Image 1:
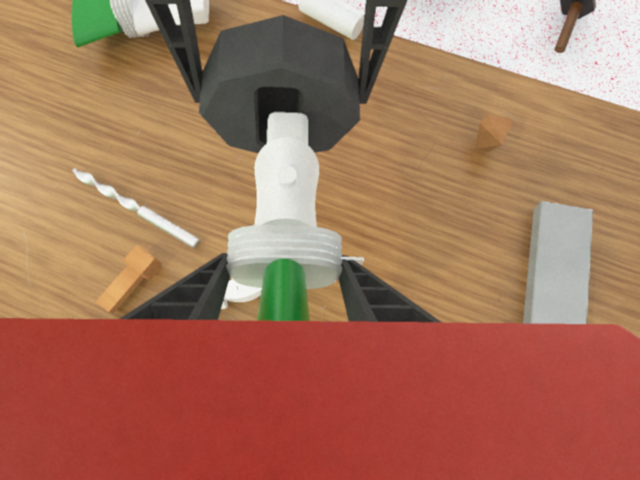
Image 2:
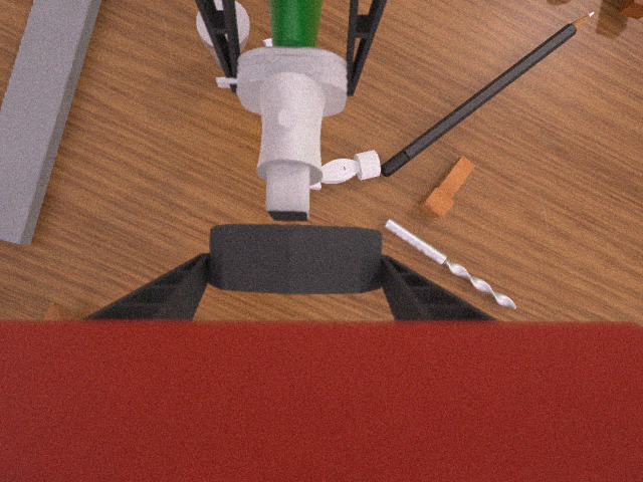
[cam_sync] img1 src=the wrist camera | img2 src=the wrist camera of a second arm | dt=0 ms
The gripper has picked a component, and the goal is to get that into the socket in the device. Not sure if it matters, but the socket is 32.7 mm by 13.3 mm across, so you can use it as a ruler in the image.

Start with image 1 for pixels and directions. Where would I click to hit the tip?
[287, 137]
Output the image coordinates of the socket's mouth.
[278, 120]
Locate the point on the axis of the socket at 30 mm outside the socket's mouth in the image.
[275, 202]
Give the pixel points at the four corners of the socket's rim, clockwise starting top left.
[256, 87], [301, 90], [296, 147], [259, 146]
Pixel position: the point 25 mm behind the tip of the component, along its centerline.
[286, 206]
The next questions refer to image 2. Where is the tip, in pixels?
[289, 216]
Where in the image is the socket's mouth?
[298, 227]
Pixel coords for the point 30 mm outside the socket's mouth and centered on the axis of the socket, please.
[300, 131]
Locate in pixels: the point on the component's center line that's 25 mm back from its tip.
[291, 139]
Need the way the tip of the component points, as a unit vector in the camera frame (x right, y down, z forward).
[-0.03, 1.00, -0.06]
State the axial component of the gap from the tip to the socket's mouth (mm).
3.7
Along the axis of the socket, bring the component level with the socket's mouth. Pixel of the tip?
[288, 228]
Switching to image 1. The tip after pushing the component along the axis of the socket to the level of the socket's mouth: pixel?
[288, 128]
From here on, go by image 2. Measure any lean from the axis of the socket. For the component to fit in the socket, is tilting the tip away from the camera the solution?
Yes
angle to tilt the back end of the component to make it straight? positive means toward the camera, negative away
+3°
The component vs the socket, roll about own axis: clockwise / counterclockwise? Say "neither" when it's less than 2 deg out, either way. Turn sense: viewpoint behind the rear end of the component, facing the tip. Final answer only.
neither
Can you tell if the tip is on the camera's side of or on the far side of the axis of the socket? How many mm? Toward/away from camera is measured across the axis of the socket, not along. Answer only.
4.4 mm to the far side
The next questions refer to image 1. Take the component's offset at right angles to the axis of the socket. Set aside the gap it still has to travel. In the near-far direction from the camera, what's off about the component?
It's too far from the camera.
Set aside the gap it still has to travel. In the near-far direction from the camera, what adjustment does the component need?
Move it nearer the camera.
